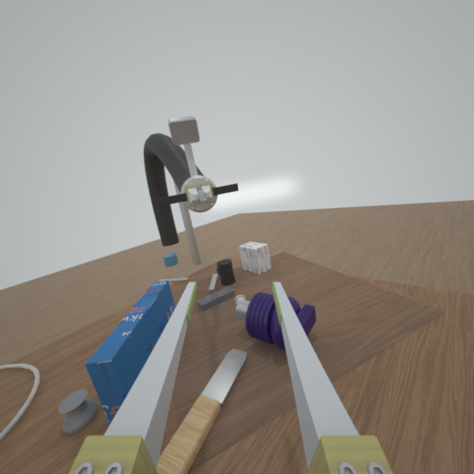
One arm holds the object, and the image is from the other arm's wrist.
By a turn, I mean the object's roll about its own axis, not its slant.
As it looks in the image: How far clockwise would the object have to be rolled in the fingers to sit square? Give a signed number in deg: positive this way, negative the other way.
+8.8
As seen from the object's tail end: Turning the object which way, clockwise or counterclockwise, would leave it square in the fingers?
counterclockwise
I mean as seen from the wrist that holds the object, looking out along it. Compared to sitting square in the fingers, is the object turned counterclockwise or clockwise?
clockwise
